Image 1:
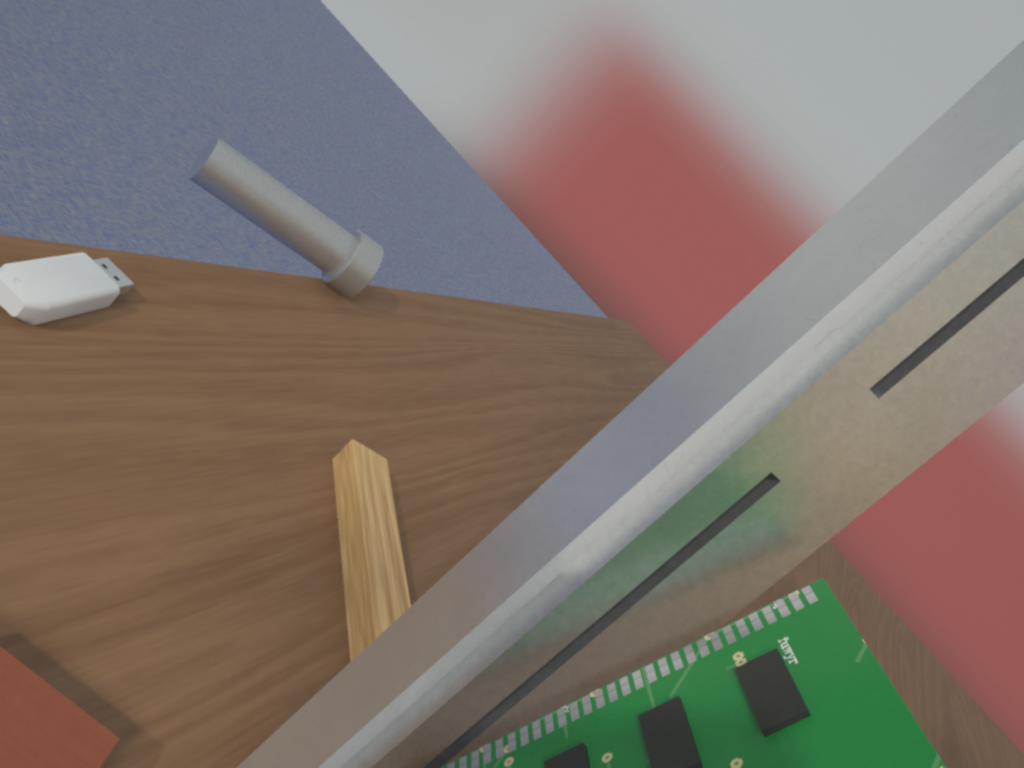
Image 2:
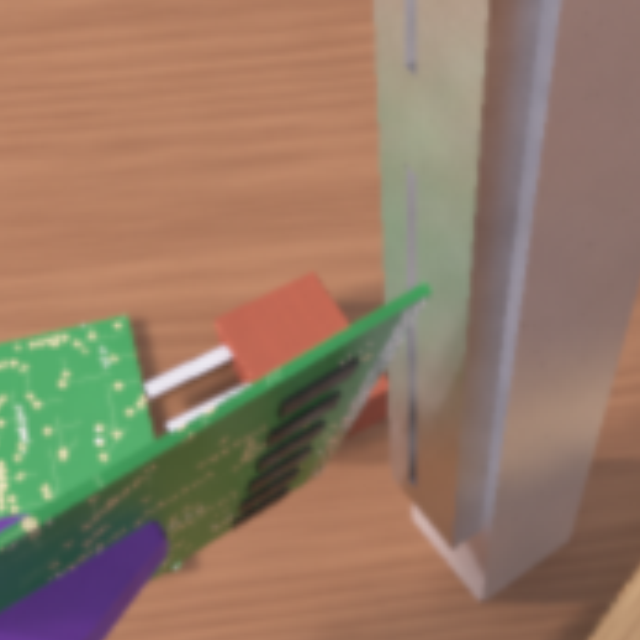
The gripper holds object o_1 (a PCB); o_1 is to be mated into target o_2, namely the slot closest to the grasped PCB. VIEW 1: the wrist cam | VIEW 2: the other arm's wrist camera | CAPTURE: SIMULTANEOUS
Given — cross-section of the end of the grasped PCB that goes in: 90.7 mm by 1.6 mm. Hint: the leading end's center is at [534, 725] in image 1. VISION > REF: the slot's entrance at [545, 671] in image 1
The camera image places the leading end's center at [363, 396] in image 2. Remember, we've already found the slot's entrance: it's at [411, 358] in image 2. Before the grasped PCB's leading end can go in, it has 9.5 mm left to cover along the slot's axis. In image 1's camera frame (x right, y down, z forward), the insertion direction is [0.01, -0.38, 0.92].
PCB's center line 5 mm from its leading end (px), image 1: [537, 749]
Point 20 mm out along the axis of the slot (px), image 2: [309, 424]
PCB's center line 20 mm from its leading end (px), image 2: [260, 460]
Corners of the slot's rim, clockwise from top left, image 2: [406, 173], [415, 184], [415, 483], [409, 476]
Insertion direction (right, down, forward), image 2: [0.80, -0.54, 0.27]
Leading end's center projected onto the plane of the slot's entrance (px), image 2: [411, 366]
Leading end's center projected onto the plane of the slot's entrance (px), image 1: [533, 680]
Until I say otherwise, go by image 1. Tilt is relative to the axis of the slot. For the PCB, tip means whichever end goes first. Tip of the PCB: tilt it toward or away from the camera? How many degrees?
Toward, 2°
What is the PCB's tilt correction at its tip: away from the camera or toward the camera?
The tip needs 2° toward the camera.
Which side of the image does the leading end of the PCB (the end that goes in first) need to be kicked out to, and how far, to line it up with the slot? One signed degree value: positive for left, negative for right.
-3°
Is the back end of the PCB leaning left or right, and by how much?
Right, 3°
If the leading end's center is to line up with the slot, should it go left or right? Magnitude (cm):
0.19 cm right
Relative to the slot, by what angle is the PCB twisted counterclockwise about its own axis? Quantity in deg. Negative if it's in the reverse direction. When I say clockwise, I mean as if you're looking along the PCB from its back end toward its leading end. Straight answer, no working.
-17
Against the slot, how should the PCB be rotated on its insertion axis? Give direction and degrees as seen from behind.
Anticlockwise 17°
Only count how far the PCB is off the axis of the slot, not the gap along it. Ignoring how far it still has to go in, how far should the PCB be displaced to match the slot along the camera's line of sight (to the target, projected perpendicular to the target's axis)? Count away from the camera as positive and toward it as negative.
-1.7 mm
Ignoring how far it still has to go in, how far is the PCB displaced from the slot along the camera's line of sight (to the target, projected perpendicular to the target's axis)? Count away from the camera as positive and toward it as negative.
+1.7 mm
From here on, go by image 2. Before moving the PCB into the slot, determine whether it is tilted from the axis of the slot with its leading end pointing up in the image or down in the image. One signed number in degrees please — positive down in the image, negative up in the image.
1
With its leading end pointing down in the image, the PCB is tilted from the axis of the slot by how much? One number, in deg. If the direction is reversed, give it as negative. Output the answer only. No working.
1
